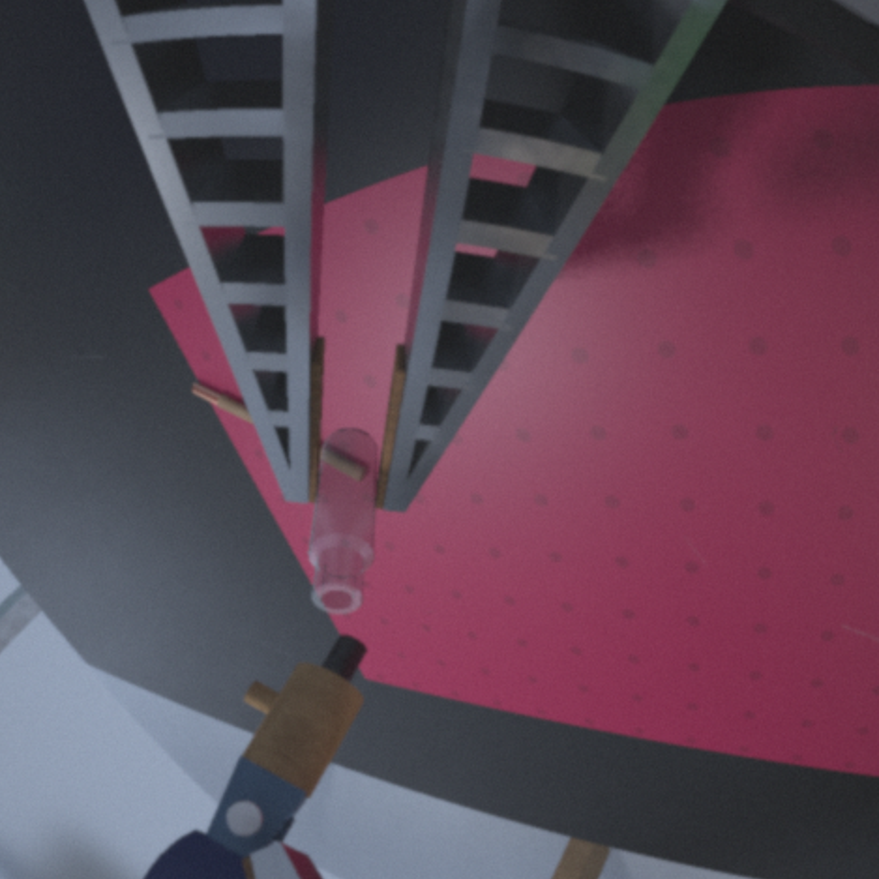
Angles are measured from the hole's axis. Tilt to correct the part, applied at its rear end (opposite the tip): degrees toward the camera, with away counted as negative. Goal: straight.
10°

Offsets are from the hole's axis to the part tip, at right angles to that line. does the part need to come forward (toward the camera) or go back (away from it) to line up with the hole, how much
back, 6 mm

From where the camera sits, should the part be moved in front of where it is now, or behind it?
behind

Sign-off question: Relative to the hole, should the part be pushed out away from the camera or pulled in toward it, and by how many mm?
Out away from the camera, 6 mm

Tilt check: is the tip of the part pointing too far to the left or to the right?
right

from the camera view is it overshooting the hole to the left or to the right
to the right

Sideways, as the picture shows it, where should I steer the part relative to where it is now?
Further left

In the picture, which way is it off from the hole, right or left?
right
